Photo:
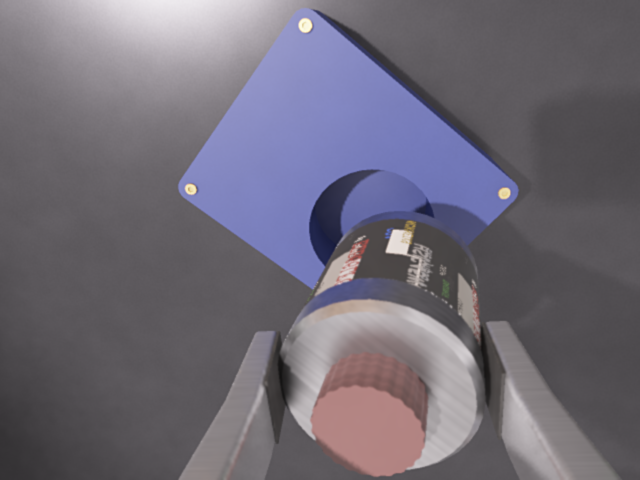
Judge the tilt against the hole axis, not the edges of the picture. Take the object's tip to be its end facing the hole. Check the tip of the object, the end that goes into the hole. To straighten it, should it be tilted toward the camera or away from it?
Toward the camera
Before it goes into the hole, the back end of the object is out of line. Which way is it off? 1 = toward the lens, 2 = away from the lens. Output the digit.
1
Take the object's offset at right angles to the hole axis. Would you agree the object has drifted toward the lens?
No
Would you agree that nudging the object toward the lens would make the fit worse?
No
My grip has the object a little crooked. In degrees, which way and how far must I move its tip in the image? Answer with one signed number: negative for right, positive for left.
10.4°
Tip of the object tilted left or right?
Right
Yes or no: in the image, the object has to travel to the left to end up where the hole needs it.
Yes
